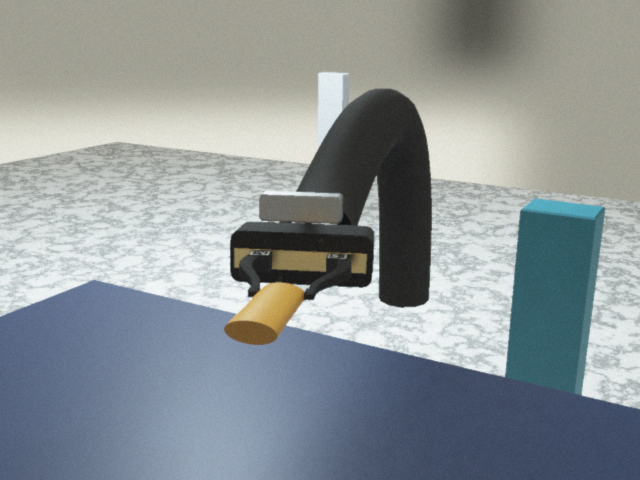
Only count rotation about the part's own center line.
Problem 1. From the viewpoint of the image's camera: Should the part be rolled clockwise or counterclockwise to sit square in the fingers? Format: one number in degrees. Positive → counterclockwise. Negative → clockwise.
4
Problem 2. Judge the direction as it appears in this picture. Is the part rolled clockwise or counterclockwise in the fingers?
clockwise
